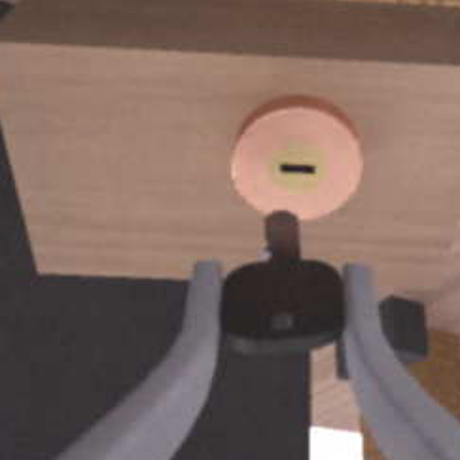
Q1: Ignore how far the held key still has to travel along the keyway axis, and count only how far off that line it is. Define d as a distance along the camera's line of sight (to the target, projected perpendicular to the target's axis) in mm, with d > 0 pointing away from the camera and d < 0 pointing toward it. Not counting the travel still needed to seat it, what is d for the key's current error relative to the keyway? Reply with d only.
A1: 3.3

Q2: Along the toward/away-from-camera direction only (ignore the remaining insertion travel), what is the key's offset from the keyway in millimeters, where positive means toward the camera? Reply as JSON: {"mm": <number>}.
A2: {"mm": -3.3}

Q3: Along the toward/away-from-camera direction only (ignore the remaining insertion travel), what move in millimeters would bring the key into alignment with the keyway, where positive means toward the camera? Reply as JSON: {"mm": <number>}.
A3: {"mm": 3.3}

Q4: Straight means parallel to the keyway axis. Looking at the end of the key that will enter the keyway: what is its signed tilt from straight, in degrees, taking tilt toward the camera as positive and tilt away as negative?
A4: -4°

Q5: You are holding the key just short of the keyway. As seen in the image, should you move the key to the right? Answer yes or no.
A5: Yes

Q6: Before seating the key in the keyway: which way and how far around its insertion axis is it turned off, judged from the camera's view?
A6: counterclockwise 7°
